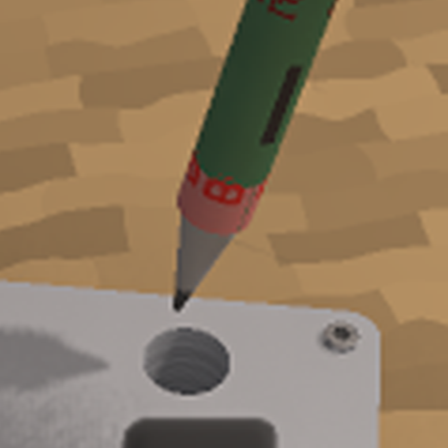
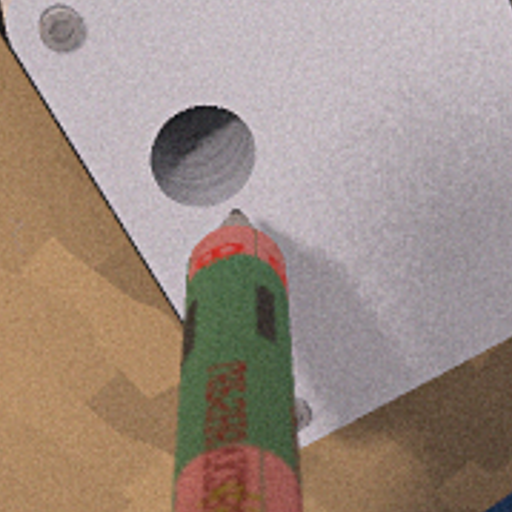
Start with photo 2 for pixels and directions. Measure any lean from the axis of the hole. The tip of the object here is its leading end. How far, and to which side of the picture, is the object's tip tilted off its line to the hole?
7° to the right
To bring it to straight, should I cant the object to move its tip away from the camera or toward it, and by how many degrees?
Tip toward the camera, 10°
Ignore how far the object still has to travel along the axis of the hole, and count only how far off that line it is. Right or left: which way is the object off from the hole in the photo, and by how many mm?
Right, 1 mm
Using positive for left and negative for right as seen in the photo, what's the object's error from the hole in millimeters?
-1 mm
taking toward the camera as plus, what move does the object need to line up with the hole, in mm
+2 mm
